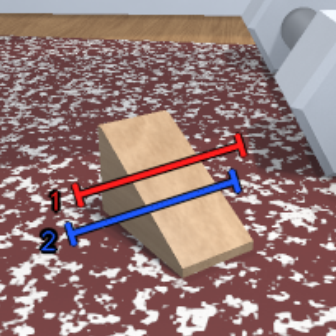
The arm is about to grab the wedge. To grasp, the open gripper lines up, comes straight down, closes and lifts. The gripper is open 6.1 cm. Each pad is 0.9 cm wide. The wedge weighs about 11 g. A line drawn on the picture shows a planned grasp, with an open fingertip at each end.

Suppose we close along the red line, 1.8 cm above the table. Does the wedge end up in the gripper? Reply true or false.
true
